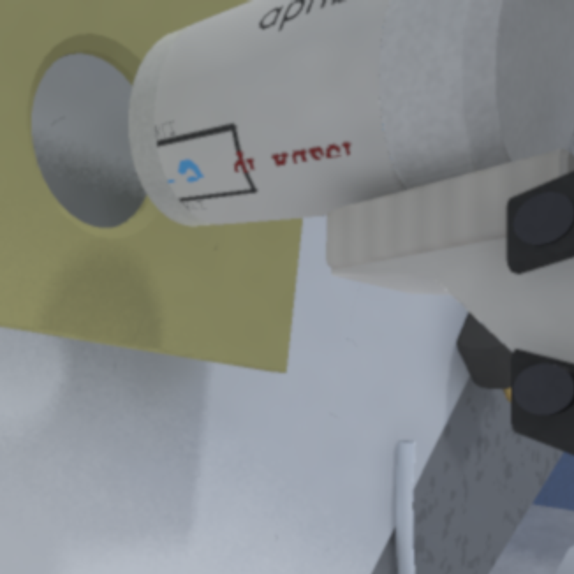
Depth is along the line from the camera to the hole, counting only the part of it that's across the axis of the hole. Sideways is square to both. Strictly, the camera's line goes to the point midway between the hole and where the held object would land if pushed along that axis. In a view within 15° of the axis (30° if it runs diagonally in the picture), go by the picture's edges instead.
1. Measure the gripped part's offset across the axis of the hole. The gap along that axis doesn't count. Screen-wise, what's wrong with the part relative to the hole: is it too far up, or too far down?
It's too far down on the screen.

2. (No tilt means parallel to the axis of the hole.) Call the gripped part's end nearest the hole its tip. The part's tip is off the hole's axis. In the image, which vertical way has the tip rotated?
Up

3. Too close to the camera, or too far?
Too far.

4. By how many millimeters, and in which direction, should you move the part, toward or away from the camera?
3 mm toward the camera

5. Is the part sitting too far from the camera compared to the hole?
Yes
